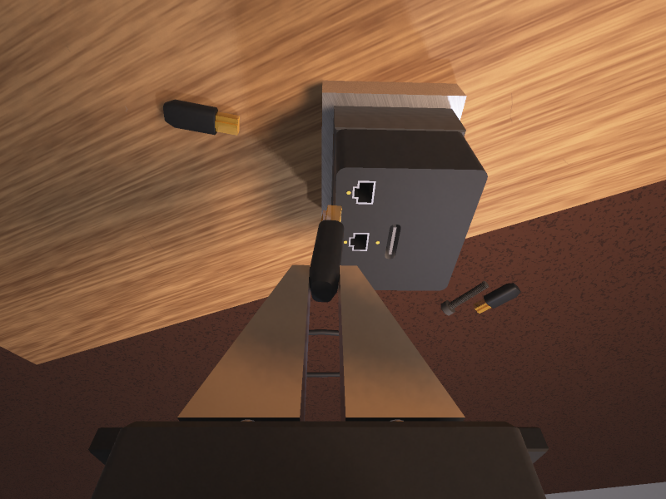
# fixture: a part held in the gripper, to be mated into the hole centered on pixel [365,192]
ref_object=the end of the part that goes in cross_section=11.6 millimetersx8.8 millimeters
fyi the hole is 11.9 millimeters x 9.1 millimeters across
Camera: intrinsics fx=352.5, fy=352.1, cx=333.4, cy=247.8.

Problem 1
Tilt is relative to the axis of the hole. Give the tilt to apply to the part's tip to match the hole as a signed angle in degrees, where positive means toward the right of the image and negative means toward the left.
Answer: -6°

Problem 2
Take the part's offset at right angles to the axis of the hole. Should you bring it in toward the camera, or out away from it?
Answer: In toward the camera

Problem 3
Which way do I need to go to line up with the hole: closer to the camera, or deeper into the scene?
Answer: Closer to the camera.

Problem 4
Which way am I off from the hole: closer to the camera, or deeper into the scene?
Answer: Deeper into the scene.

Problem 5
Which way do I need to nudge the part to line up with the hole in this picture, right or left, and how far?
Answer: Right, 16.0 mm

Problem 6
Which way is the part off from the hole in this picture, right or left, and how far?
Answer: Left, 16.0 mm

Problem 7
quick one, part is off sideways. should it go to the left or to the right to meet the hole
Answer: to the right
